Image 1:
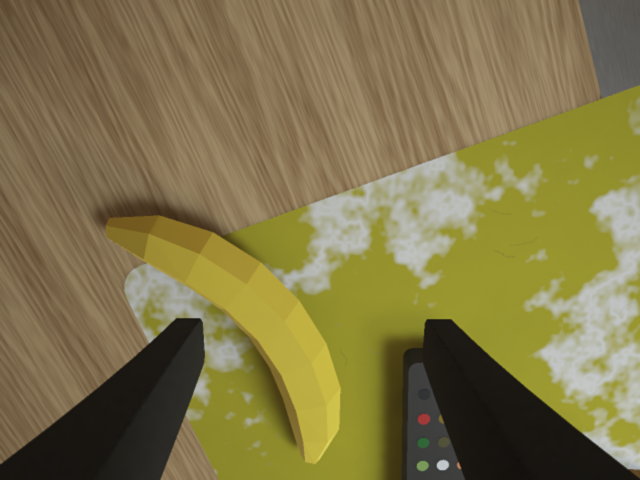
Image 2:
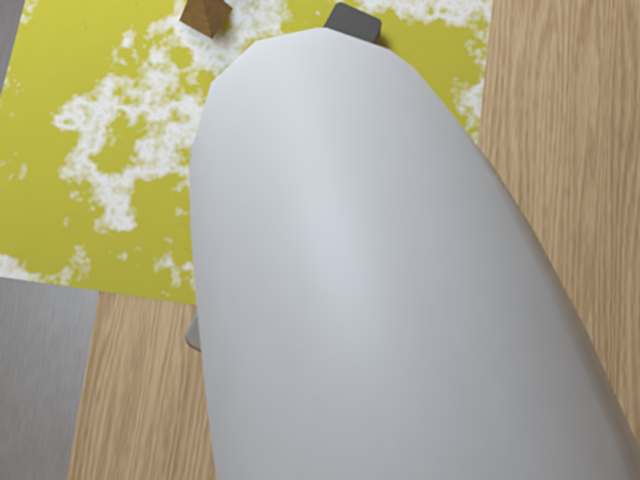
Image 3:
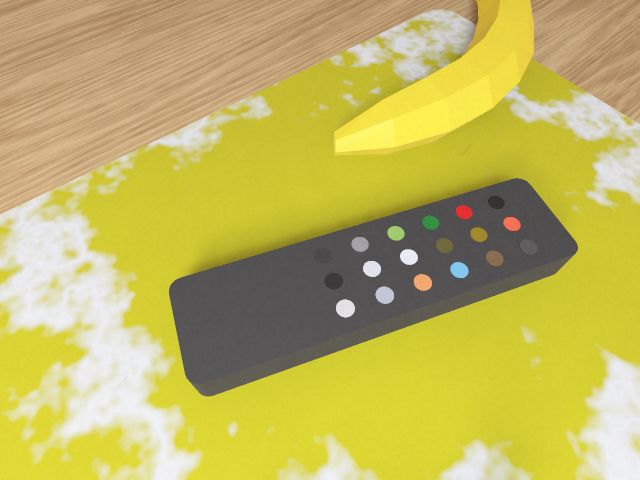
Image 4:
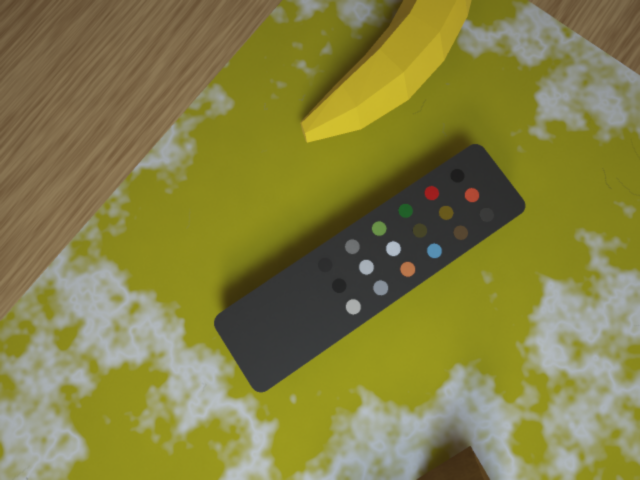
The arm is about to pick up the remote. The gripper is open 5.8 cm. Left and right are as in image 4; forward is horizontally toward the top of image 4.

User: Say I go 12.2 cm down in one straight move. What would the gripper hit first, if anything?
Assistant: Nothing
